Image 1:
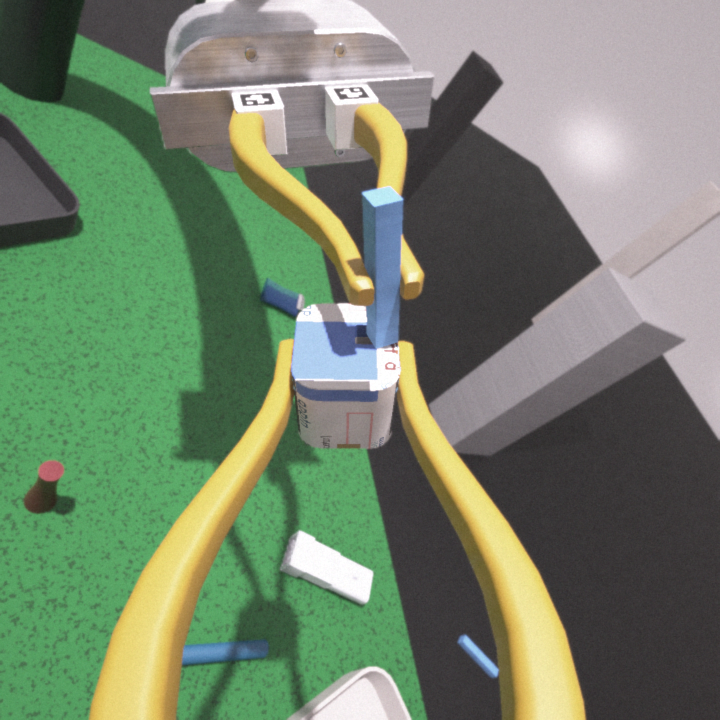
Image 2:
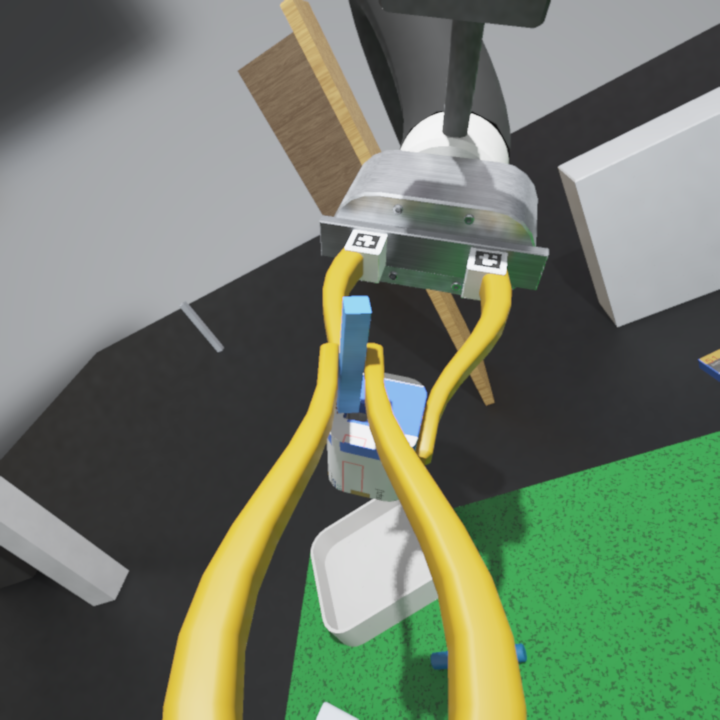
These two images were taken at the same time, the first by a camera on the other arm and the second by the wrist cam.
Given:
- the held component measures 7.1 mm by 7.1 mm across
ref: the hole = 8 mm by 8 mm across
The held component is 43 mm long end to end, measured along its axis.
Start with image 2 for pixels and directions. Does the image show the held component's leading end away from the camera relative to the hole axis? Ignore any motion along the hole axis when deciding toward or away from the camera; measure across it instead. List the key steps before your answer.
Image 2: tip at [347, 404], hole at [357, 411]
Image 1: tip at [382, 337], hole at [368, 334]
Let g be the gap along the axis, d the offset away from image 2's camera, and s the offset to the right in image 2
s ≈ -3.3 mm
In image 2 it looks 2.2 mm out along the axis: 0.65 g + 0.76 d + 0.01 s = 2.2
In image 1 it looks -0.6 mm out along the axis: 0.71 g - 0.67 d - 0.22 s = -0.6
Solving: g = 0.5 mm, d = 2.5 mm
=> yes
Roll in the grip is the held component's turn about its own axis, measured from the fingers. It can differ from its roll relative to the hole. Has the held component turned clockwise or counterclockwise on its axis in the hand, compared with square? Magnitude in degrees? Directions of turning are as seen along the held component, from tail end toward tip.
counterclockwise, 7°
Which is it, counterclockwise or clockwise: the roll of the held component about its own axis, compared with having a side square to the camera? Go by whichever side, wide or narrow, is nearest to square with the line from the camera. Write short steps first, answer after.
Across its tip, its midline runs from [337, 405] to [357, 404]
Square to the camera, that would run from [337, 403] to [357, 405]
So it's rolled about 10° counterclockwise
=> counterclockwise
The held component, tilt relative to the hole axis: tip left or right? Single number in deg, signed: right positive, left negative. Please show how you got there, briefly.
Tip at [347, 404]
30 mm back along its center line: [353, 340]
If it were straight, that would be at [348, 337]
The difference has a component of 5.6 px right
At about 3.41 px/mm, that's 5.6 / 3.41 = 1.6 mm
Its tail end leans asin(1.6 / 30) = 3° that way, so its tip points left
=> -3
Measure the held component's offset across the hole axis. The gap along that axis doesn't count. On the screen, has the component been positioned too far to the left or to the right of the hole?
It has been positioned too far to the left.
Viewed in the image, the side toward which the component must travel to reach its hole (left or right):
Right
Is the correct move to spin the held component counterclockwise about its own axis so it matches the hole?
no
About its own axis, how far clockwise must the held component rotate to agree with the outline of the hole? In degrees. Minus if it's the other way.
22
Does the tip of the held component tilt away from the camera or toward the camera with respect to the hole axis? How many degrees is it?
away, 3°
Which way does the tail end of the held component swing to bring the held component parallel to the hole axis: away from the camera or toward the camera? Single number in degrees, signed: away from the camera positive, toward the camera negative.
3
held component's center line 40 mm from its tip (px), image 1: [382, 210]
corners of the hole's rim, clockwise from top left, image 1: [355, 324], [382, 325], [383, 344], [355, 344]
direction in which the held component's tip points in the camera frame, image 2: [-0.08, 0.69, 0.72]
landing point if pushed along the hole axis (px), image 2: [347, 405]
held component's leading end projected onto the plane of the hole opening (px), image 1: [382, 338]
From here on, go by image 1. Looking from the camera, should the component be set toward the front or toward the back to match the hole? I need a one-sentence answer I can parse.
It should be set toward the back.
